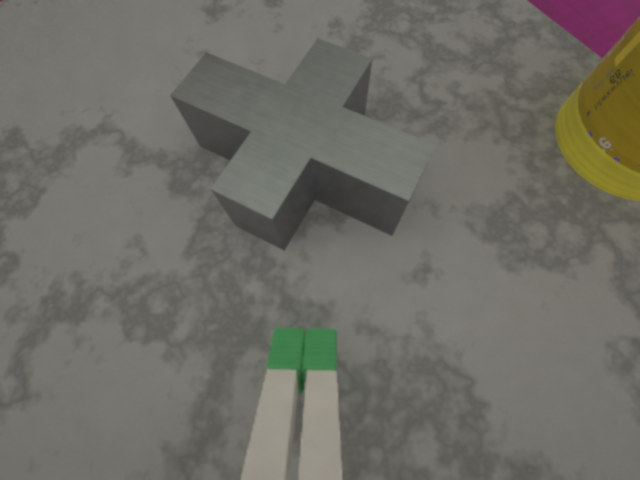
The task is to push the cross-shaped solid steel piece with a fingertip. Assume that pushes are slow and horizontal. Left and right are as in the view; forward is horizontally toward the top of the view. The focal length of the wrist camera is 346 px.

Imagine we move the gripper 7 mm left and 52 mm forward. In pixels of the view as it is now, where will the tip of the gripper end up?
(289, 198)

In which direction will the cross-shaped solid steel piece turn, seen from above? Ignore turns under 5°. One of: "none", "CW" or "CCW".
CW
